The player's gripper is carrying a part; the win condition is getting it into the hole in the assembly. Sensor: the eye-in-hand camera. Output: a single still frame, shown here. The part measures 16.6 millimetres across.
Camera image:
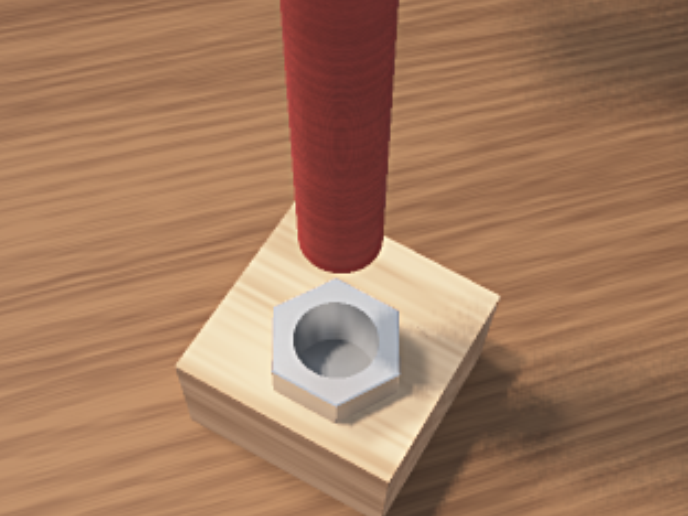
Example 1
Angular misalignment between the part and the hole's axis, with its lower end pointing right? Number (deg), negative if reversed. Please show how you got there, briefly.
Lower end at (340, 237)
50 mm back along its center line: (339, 17)
If it were straight, that would be at (348, 21)
The difference has a component of 9.1 px left
At about 7.04 px/mm, that's 9.1 / 7.04 = 1.3 mm
Its back end leans asin(1.3 / 50) = 1° that way, so its lower end points right
So: +1
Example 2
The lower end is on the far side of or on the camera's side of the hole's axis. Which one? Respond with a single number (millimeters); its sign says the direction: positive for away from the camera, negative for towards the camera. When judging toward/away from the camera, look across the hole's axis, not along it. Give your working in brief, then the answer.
Lower end at (340, 237), hole at (336, 339)
Gap along the axis ≈ 36.0 mm
Pushed straight in, it lands at (337, 332)
Its miss has a component of 7.0 px away from the camera
Scale that way ≈ 3.8 px/mm
Offset = 7.0 / 3.8 = 1.8 mm
So: +1.8
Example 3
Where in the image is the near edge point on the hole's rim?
(334, 378)
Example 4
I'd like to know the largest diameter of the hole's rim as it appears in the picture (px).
86
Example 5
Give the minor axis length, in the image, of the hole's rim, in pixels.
75
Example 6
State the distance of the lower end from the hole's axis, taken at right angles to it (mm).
1.9
